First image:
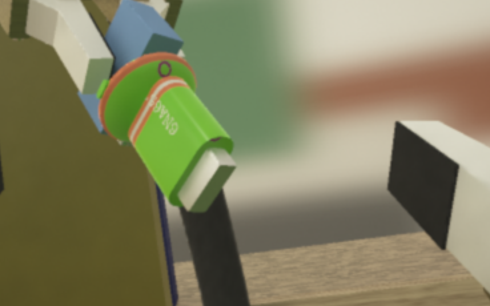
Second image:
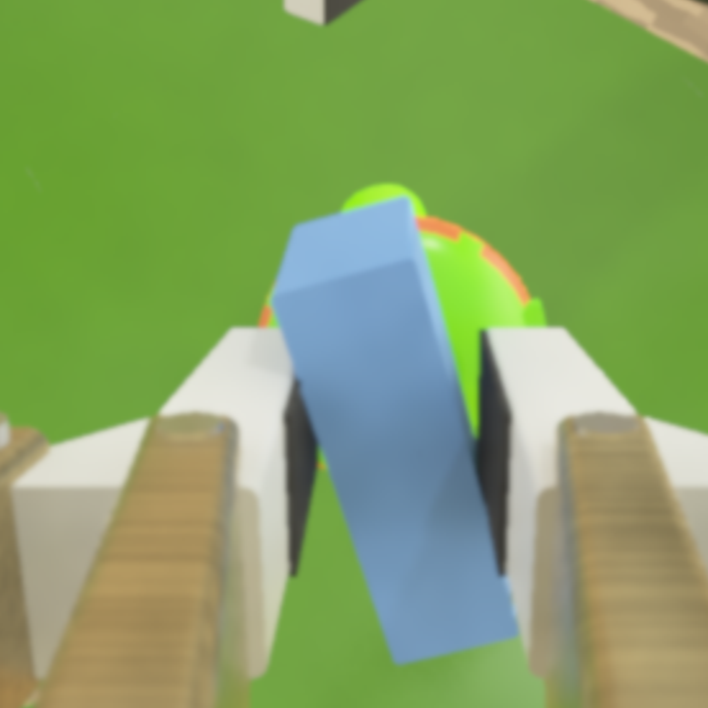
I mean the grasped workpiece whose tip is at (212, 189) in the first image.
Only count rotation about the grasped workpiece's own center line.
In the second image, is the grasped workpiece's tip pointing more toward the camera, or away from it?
away

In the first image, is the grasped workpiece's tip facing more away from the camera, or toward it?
toward

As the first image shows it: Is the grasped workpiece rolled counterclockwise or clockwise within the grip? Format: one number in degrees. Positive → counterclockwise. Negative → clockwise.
-15
